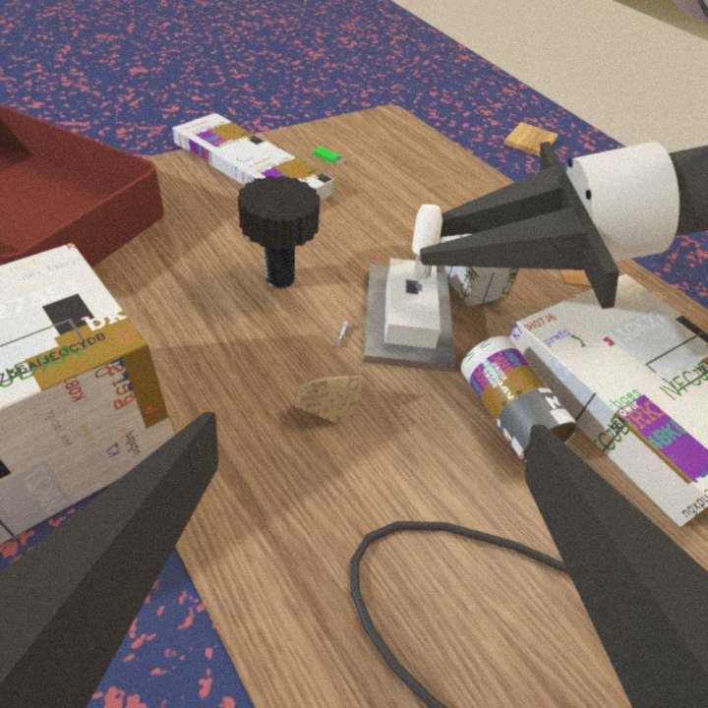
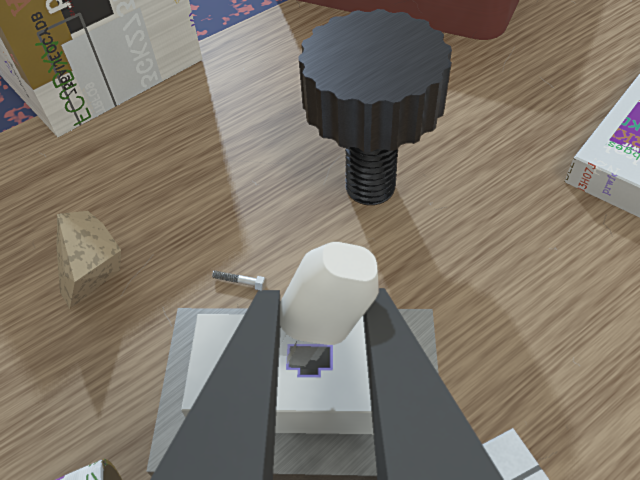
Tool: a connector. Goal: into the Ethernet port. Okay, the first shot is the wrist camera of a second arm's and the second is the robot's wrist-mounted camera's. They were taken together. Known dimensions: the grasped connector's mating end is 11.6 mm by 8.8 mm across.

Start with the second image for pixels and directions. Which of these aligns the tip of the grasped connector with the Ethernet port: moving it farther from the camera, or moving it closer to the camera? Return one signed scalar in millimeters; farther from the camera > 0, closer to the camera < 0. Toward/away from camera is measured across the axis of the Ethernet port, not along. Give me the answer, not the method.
+2
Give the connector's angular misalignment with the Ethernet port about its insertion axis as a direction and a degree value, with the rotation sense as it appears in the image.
anticlockwise 2 deg
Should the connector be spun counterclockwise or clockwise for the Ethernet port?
Clockwise
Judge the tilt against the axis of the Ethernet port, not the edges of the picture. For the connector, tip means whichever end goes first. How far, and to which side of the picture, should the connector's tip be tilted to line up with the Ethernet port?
21° to the right
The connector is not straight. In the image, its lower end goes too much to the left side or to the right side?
left
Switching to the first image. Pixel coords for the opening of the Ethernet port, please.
[412, 286]
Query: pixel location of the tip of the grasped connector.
[420, 276]
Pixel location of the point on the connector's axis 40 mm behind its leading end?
[430, 208]
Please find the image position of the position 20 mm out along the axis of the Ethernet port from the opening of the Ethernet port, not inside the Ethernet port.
[418, 261]
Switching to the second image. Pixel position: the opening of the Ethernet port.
[309, 357]
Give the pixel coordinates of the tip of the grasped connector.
[296, 346]
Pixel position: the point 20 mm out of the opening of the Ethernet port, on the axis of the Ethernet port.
[305, 321]
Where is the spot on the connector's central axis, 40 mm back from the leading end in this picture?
[348, 263]
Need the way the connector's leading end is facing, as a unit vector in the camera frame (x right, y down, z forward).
[-0.31, 0.57, 0.76]
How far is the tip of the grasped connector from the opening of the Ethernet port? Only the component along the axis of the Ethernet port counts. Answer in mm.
12 mm
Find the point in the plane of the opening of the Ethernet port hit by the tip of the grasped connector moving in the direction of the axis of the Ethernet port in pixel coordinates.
[299, 366]
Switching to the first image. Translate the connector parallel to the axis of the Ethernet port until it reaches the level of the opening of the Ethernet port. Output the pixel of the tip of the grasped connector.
[416, 290]
